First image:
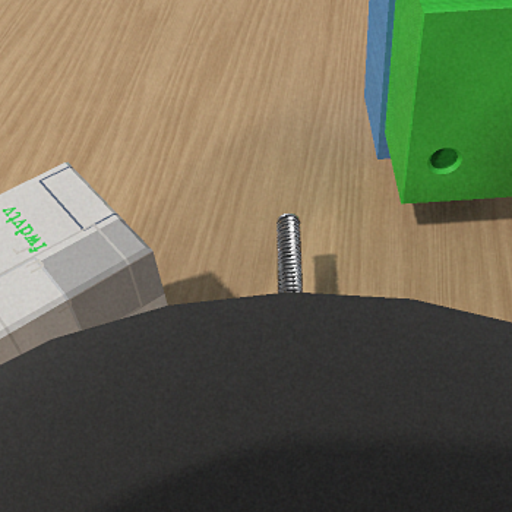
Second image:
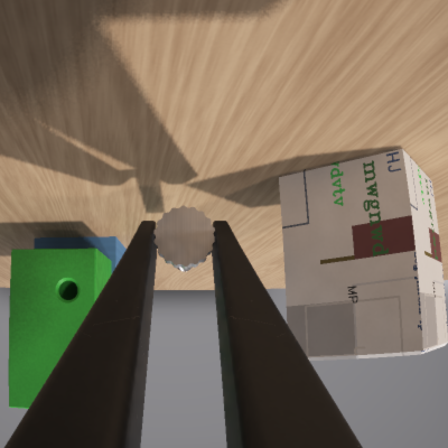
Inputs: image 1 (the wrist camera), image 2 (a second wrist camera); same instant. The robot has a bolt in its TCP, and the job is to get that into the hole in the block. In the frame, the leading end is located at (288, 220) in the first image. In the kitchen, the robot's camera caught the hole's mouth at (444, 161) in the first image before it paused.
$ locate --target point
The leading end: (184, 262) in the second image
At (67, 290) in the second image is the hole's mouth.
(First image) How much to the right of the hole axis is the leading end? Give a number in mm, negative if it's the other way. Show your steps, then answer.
Leading end at (288, 220), hole at (444, 161)
Gap along the axis ≈ 10.1 mm
Pushed straight in, it lands at (286, 193)
Its miss has a component of 161.5 px to the left
Scale that way ≈ 3.95 px/mm
Offset = 161.5 / 3.95 = 40.9 mm
Final answer: -40.9
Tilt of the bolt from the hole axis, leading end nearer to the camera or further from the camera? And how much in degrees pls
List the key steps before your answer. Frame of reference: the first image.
If it were straight, the bolt would be seen about 45° from end-on
It's seen about 45° from end-on
Its tail end leans 45 - 45 = 0°
Final answer: 0 deg
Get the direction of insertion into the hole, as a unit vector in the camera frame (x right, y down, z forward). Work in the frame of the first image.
[-0.06, -0.75, 0.66]
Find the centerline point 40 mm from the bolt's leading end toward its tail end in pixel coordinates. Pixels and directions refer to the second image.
(184, 239)
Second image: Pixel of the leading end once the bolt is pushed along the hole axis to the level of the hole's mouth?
(185, 267)
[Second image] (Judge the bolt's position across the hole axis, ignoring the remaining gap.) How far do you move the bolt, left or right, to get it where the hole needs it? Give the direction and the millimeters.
40.1 mm left
